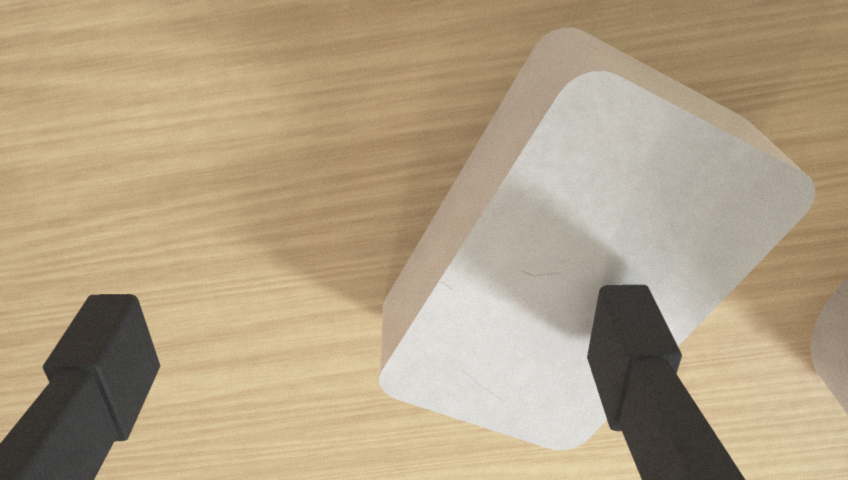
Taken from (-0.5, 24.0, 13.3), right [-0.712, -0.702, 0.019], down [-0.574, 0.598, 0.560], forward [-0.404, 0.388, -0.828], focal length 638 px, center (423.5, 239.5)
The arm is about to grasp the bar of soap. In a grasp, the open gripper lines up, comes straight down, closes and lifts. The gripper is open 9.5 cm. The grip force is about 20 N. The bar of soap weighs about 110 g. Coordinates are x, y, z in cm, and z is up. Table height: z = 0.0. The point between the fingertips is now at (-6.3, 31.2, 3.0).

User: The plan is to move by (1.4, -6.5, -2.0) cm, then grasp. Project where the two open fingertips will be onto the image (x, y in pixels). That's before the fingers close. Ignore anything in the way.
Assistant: (303, 39) and (795, 32)

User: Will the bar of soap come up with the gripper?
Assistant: No.
